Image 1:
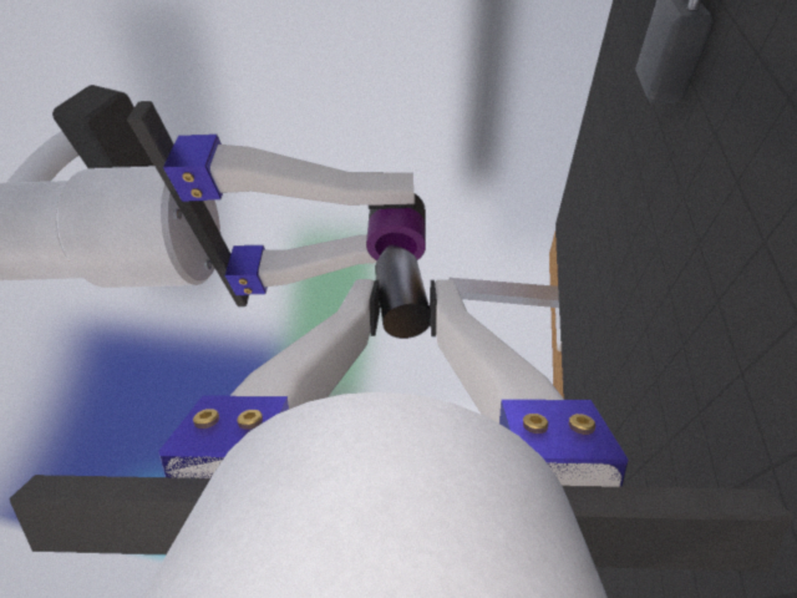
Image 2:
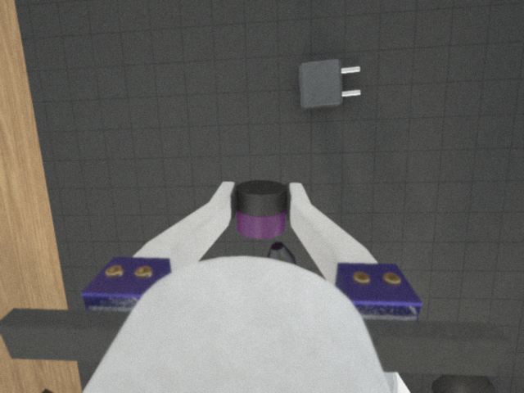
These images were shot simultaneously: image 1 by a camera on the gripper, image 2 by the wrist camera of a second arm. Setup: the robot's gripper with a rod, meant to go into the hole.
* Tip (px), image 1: (393, 252)
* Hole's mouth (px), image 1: (396, 247)
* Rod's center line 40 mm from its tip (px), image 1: (407, 320)
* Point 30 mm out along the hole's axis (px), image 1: (393, 302)
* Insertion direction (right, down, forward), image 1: [0.03, -0.82, 0.58]
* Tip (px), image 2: (277, 246)
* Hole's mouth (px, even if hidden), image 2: (261, 227)
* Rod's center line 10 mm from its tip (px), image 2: (280, 259)
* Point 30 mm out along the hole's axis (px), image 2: (260, 272)
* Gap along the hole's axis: 11.3 mm
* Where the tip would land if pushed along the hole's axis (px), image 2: (277, 228)
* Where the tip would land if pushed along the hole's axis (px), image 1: (394, 232)
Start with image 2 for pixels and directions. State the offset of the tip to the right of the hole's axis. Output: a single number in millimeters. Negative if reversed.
+9.5
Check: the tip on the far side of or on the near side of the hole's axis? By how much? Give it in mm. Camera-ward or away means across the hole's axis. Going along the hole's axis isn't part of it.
Near side, 0.5 mm
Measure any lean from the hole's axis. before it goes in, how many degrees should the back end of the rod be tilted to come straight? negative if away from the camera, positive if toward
+10°
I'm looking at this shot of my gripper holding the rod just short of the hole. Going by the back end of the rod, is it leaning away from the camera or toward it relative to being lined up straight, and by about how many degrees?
Away from the camera, 10°
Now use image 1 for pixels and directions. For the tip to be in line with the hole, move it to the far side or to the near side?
Far side
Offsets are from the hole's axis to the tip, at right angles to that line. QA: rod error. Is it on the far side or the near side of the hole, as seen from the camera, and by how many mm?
Near side, 9.4 mm
